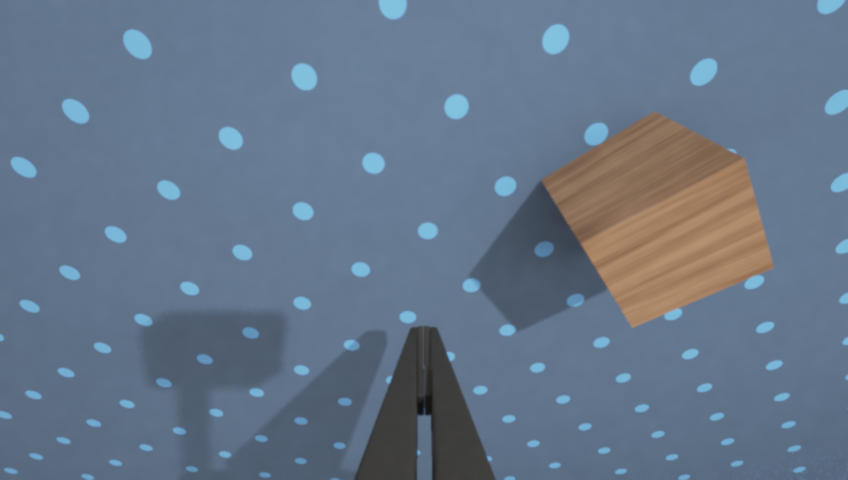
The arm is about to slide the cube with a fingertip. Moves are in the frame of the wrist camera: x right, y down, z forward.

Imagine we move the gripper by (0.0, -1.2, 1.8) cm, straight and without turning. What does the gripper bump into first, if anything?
Nothing

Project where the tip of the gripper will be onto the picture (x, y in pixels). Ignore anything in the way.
(423, 298)

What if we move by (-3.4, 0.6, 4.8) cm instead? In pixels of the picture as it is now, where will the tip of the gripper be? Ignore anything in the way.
(359, 323)

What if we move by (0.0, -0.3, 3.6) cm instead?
(424, 311)

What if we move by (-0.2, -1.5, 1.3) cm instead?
(419, 292)

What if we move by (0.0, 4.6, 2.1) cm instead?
(423, 424)

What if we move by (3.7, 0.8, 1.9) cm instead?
(506, 341)

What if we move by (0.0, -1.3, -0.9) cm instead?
(423, 307)
